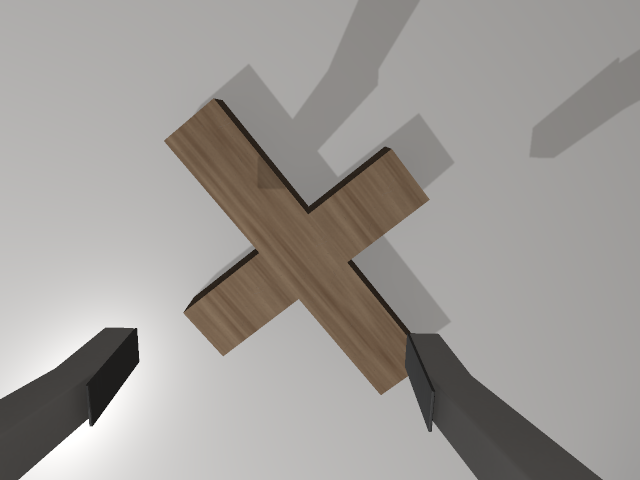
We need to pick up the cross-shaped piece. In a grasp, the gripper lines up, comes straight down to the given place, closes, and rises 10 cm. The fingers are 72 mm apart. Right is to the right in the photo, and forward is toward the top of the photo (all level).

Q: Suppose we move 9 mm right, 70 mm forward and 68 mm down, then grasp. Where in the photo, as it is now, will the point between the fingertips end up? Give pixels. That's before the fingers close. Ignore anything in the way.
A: (307, 91)

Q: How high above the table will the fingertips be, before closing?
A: 8 mm

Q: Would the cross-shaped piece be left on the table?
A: Yes
